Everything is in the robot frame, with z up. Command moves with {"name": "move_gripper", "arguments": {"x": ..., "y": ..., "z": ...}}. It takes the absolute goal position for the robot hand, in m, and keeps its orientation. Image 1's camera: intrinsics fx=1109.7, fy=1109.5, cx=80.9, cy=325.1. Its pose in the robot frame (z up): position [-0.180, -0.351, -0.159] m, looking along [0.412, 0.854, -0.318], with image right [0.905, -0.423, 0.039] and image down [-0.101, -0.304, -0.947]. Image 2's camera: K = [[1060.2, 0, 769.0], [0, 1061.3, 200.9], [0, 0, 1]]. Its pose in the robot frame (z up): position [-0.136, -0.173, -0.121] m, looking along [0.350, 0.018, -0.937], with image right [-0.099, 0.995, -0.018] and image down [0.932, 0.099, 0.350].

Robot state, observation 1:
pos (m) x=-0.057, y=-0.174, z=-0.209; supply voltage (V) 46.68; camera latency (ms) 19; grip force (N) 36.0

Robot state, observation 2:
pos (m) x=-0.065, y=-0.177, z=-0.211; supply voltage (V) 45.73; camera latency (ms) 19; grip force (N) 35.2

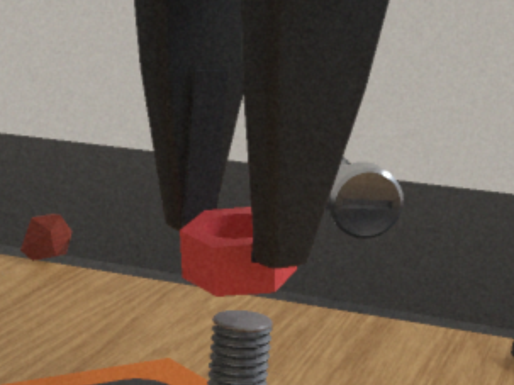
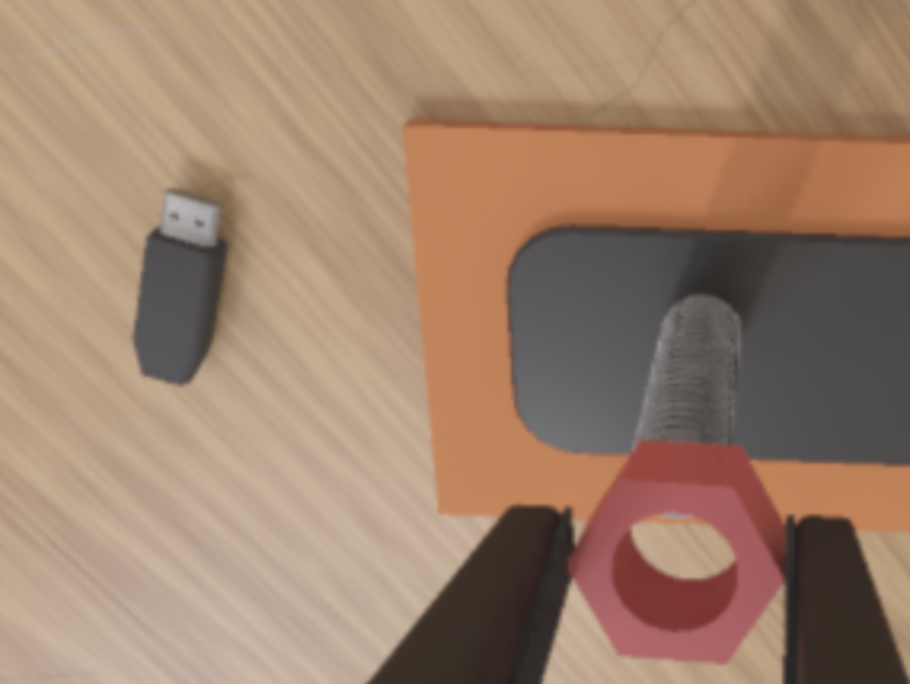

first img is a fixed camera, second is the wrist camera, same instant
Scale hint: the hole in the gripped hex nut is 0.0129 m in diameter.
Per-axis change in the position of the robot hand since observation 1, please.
x=-0.008, y=-0.003, z=-0.002

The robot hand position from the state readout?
x=-0.065, y=-0.177, z=-0.211

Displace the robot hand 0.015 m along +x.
{"name": "move_gripper", "arguments": {"x": -0.050, "y": -0.177, "z": -0.211}}
